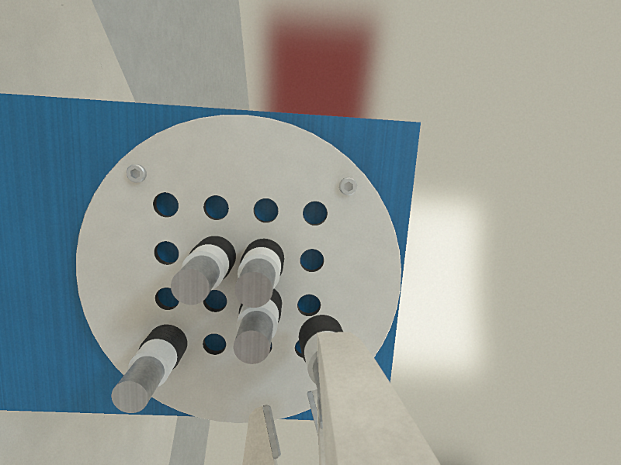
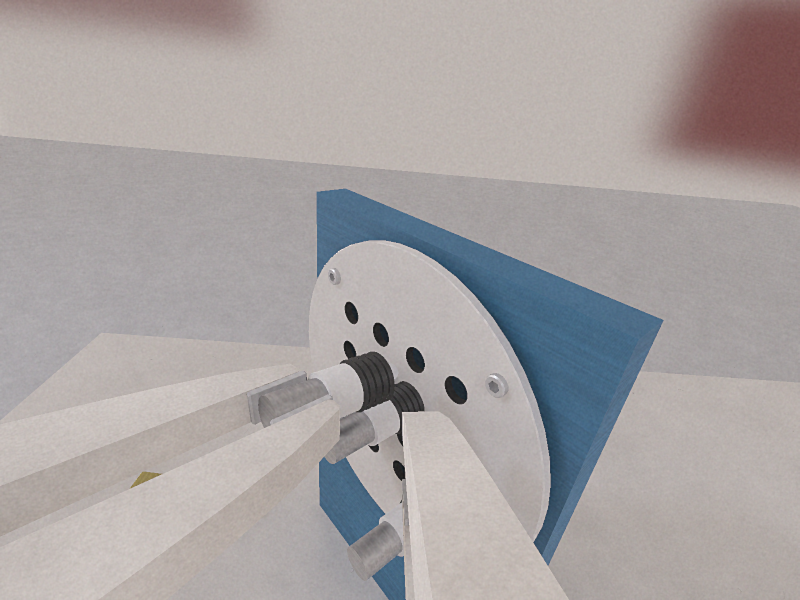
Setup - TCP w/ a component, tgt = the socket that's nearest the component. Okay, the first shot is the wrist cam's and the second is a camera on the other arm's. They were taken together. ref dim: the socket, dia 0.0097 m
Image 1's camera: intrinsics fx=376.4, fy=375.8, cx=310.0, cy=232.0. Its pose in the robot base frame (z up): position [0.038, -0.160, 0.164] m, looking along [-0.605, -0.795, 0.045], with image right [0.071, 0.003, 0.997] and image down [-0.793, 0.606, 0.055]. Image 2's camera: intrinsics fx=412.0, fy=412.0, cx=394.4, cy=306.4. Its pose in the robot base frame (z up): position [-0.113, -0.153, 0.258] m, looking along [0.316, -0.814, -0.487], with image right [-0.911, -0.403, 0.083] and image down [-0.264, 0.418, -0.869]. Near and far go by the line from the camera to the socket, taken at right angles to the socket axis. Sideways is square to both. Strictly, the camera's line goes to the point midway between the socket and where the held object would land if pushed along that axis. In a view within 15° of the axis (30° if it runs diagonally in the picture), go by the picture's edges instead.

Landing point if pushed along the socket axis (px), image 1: (316, 313)
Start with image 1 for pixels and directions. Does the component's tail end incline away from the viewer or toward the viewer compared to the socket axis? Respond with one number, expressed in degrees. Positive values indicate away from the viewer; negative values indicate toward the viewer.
+1
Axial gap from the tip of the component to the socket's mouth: 13 mm
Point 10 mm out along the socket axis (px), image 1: (309, 315)
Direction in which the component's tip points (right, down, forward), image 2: [0.75, -0.18, 0.64]
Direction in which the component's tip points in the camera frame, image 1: [-0.13, -0.21, 0.97]
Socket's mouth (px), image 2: (415, 360)
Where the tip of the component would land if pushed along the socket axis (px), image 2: (422, 357)
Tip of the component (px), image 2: (393, 370)
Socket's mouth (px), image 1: (309, 305)
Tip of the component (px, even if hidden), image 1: (317, 327)
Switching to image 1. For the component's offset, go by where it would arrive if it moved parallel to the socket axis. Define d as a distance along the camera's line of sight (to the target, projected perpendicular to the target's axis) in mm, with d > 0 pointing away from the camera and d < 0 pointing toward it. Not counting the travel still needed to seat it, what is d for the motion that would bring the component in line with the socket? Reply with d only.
-4
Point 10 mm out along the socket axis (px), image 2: (393, 370)
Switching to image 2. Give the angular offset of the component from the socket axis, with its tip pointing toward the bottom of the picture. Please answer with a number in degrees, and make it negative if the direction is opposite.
+4
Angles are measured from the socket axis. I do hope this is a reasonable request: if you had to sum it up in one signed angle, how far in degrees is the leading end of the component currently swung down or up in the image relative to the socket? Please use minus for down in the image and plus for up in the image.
-4°
